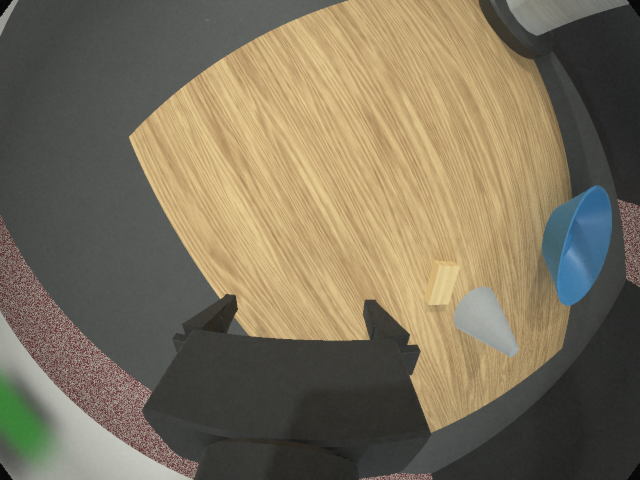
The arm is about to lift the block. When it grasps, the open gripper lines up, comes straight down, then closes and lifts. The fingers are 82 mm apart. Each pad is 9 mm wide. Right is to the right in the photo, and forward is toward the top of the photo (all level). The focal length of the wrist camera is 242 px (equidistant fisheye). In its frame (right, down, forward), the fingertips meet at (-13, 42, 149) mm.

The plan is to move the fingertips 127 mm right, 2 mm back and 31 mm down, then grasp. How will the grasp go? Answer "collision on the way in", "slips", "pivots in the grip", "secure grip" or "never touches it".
secure grip

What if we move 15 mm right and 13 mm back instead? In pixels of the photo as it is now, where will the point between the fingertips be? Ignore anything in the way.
(322, 322)

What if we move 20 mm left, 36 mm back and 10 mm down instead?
(276, 337)
